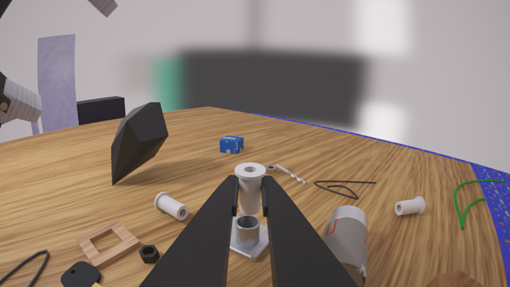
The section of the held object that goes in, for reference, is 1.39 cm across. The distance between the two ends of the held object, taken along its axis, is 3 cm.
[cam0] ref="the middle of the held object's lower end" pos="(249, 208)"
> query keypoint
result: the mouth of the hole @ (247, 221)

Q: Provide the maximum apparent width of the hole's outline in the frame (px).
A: 21 px
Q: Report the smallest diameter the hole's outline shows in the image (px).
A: 12 px
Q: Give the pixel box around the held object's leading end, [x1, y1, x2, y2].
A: [239, 202, 260, 215]
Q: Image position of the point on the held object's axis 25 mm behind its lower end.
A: (250, 176)
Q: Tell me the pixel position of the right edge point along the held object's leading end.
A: (260, 208)
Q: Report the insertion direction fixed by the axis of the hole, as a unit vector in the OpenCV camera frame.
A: [-0.03, 0.96, 0.29]
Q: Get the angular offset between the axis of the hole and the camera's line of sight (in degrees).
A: 53°
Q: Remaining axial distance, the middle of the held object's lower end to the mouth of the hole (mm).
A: 12.8 mm
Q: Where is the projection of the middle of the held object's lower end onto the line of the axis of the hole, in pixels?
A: (247, 206)
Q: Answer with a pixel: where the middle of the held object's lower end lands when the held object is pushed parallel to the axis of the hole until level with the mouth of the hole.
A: (249, 223)
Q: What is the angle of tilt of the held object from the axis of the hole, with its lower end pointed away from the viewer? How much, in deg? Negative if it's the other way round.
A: 4
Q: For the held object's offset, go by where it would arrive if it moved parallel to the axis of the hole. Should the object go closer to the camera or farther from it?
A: Farther
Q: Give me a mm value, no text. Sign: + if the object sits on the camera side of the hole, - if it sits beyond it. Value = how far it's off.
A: 2.5
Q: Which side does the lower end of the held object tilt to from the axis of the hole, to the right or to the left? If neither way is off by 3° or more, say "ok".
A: ok
